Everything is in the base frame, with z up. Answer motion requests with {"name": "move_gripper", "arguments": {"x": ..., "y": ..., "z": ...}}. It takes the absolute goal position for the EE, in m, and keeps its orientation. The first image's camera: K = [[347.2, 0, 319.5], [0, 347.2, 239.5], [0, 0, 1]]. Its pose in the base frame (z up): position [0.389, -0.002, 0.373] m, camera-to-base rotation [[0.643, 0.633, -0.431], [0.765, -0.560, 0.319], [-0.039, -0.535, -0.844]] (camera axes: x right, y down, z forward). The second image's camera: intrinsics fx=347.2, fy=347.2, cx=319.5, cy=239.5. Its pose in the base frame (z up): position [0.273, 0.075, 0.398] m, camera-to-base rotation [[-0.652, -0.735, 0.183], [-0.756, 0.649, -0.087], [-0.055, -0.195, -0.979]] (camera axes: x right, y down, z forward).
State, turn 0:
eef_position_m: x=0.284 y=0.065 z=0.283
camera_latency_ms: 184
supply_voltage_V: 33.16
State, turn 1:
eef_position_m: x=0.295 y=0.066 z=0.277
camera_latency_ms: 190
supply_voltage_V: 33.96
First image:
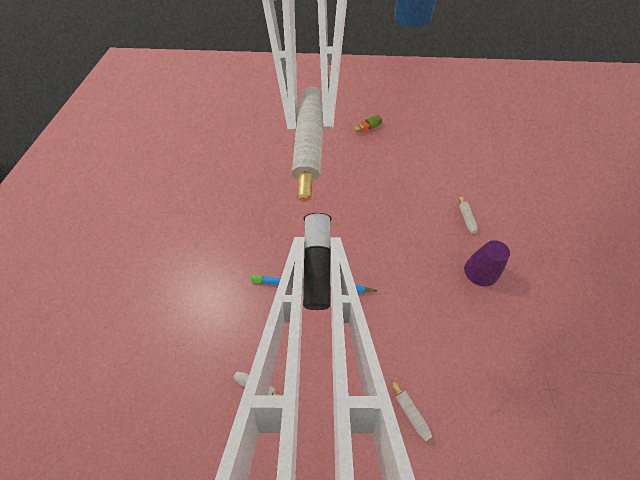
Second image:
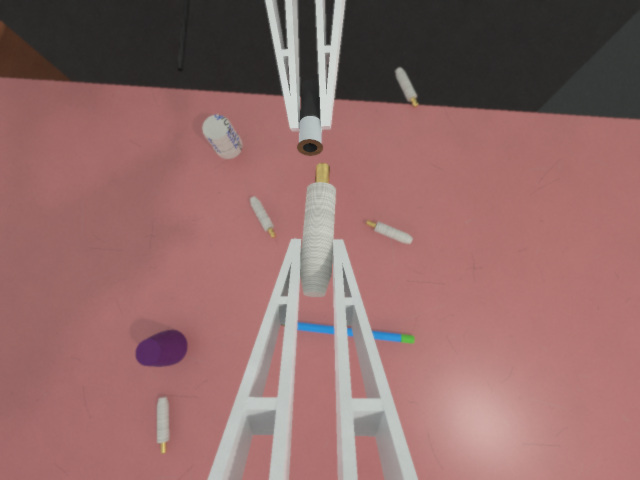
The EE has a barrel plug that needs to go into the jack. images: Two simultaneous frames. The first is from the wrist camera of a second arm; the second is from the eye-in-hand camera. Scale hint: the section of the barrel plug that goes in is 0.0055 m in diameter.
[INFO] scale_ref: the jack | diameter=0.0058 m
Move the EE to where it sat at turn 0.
{"name": "move_gripper", "arguments": {"x": 0.284, "y": 0.065, "z": 0.283}}

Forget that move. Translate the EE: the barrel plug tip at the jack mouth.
{"name": "move_gripper", "arguments": {"x": 0.305, "y": 0.065, "z": 0.276}}

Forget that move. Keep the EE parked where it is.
{"name": "move_gripper", "arguments": {"x": 0.295, "y": 0.066, "z": 0.277}}
